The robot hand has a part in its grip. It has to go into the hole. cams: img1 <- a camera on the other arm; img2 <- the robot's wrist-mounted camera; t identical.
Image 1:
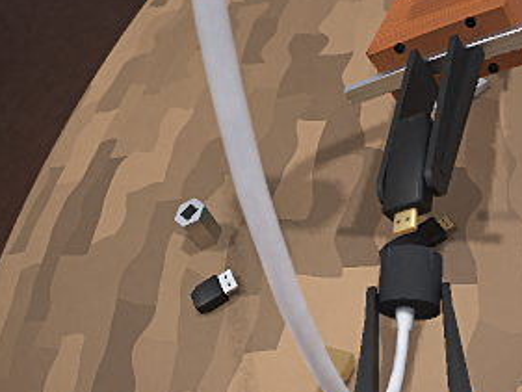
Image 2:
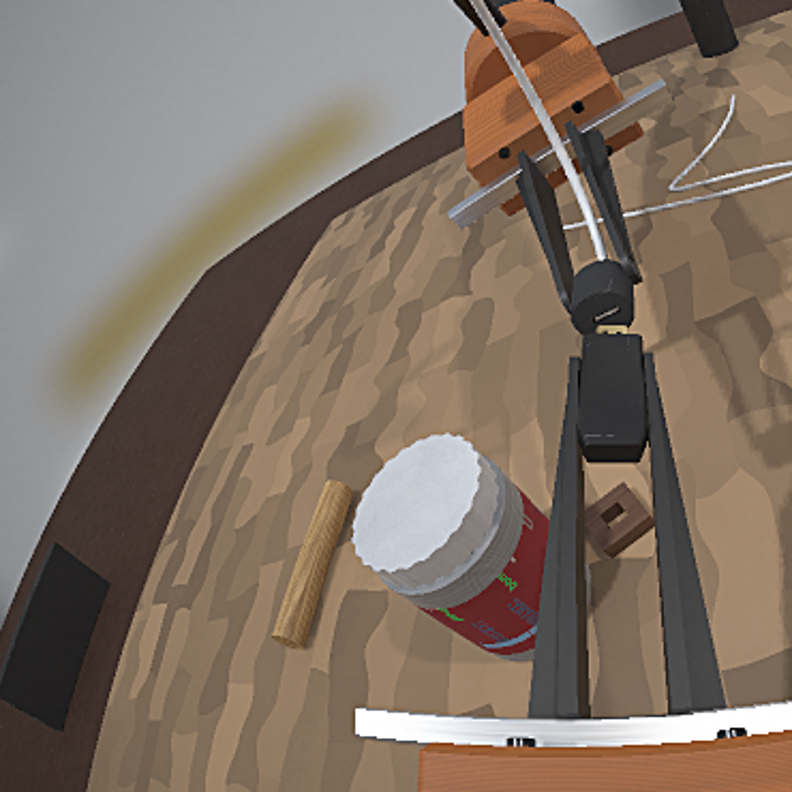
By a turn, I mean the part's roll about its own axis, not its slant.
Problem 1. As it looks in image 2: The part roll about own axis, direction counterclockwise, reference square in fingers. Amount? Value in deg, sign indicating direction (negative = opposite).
-4
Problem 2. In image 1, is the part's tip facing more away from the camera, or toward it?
toward
